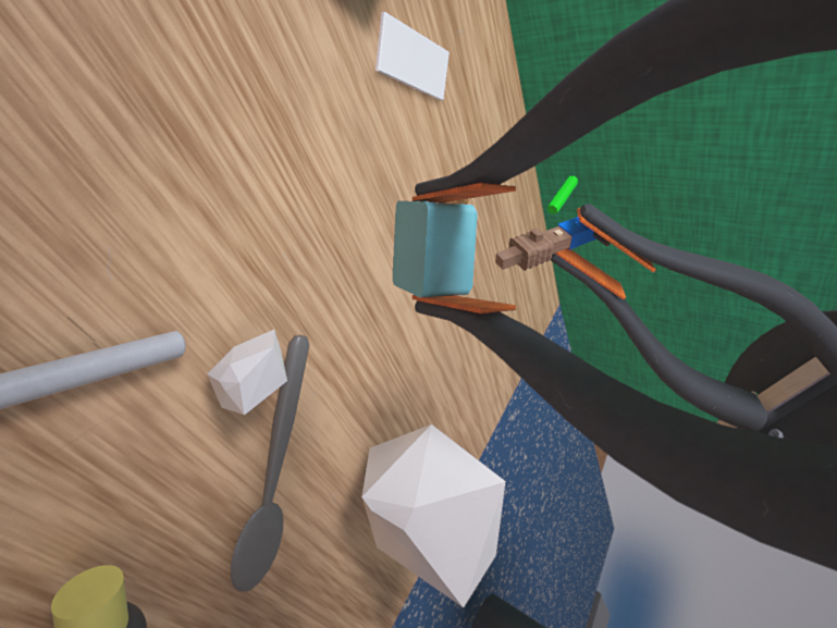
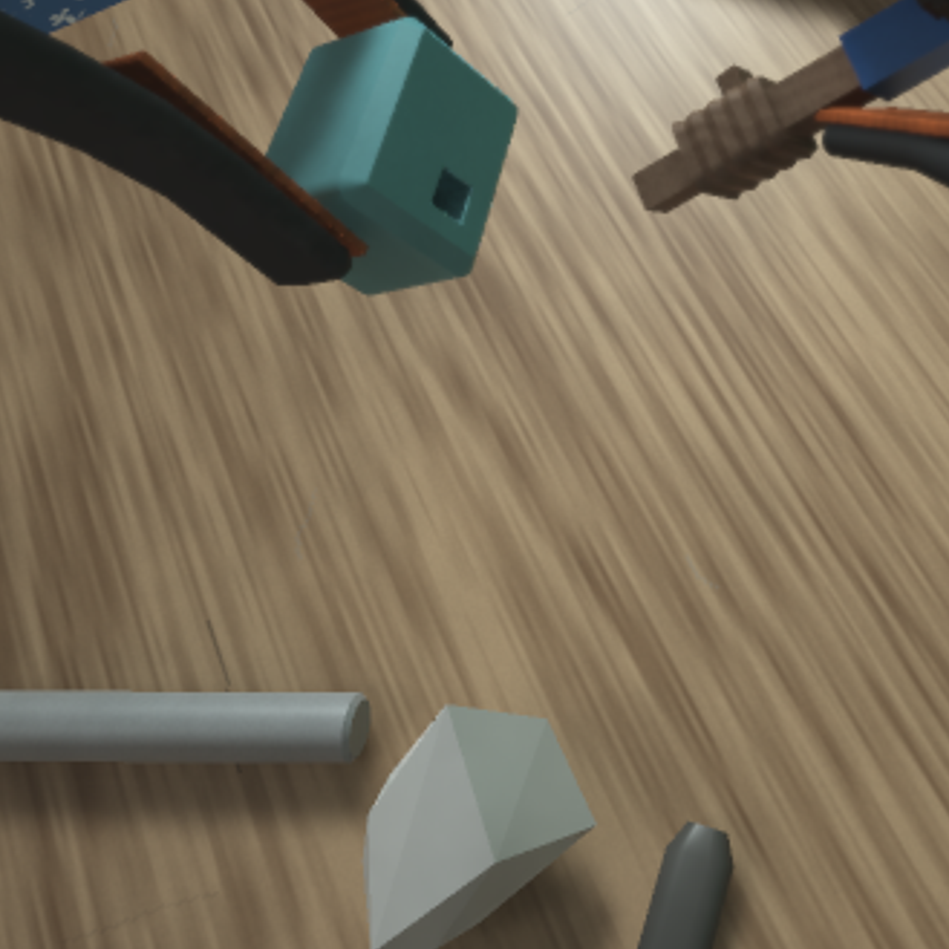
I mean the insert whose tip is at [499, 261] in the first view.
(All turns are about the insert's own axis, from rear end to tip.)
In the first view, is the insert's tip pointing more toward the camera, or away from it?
toward

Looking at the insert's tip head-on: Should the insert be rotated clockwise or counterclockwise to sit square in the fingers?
clockwise
